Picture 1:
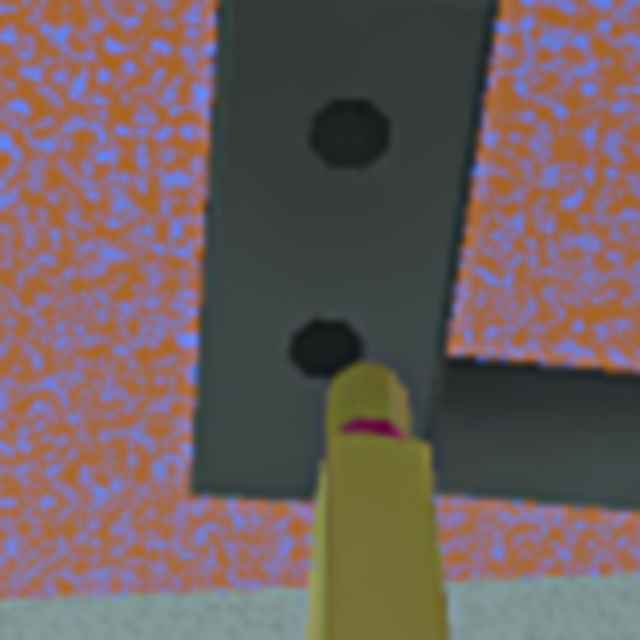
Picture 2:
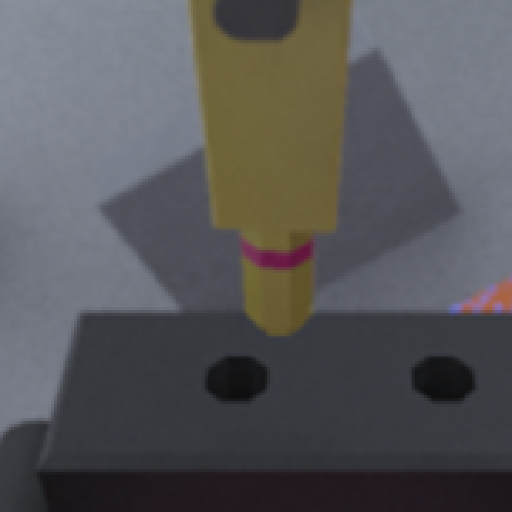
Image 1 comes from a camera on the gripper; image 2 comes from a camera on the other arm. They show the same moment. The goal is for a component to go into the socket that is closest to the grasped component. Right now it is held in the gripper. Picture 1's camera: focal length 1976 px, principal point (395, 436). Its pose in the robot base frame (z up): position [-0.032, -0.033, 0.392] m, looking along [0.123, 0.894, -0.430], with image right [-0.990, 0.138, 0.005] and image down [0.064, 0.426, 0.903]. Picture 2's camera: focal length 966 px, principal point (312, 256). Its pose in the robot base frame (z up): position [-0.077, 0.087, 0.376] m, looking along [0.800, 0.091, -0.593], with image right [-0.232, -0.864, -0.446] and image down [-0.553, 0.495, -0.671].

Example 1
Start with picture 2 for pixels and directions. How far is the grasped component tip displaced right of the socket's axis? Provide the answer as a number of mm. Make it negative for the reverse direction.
4.3

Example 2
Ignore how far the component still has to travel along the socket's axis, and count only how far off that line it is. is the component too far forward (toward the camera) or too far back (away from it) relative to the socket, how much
too far forward, 2.9 mm

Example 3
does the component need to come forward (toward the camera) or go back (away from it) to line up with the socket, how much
back, 2.9 mm

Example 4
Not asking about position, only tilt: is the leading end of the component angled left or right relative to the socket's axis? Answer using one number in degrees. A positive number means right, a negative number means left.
-1
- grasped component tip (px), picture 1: (366, 383)
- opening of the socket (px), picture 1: (326, 349)
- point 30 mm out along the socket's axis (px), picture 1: (334, 598)
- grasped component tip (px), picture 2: (279, 320)
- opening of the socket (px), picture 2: (236, 378)
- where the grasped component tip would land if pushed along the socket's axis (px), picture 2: (282, 398)
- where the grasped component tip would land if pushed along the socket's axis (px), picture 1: (362, 306)
